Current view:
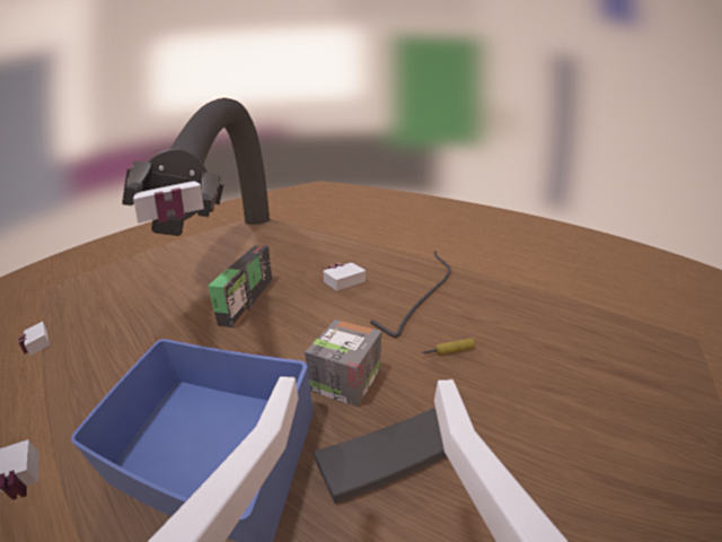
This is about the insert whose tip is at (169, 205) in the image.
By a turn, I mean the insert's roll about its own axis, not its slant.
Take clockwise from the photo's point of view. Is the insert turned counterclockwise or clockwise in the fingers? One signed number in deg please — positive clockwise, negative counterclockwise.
-19

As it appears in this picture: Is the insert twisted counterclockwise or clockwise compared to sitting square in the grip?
Counterclockwise

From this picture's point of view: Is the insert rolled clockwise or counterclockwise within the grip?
Counterclockwise

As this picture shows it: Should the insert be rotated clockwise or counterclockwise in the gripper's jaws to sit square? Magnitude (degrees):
19° clockwise
